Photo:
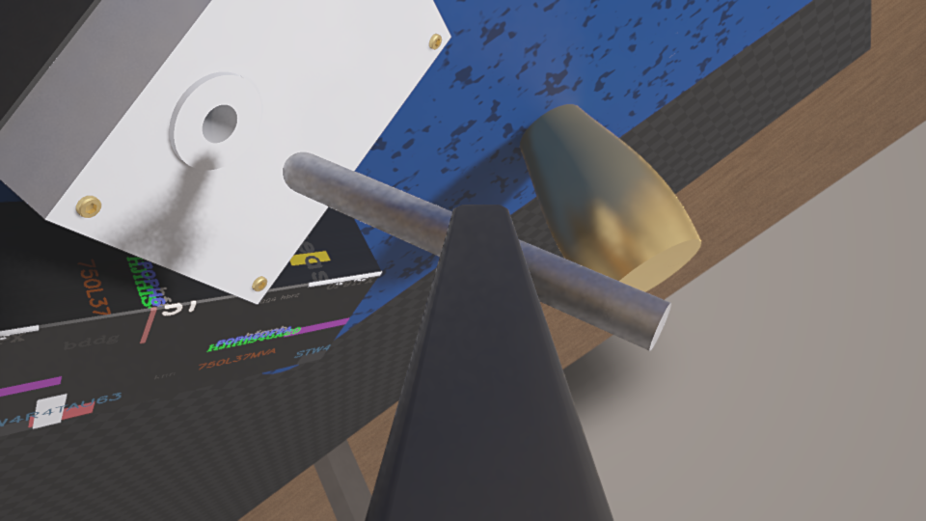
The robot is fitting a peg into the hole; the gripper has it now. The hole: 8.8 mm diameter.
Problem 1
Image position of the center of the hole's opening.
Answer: (220,124)

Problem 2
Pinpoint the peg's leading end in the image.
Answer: (288,166)

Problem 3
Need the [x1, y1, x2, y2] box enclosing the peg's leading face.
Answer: [281, 157, 295, 175]

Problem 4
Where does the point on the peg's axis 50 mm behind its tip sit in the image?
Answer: (507,260)

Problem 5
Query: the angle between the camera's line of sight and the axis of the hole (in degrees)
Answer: 45°

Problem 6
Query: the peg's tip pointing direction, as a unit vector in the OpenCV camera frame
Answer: [-0.85, -0.38, 0.38]

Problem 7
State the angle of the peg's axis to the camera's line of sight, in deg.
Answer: 52°

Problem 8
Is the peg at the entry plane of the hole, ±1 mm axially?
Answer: no

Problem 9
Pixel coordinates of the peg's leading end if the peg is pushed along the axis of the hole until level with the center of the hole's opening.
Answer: (223,123)

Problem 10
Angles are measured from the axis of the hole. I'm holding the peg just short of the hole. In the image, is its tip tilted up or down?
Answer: Down

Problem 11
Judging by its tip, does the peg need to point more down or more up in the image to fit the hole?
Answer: up

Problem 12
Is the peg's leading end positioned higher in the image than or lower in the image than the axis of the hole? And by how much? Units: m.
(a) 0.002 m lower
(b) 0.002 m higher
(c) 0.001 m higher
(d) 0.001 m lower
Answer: c

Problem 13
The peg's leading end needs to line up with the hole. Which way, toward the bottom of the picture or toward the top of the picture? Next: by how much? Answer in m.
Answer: down, 0.001 m
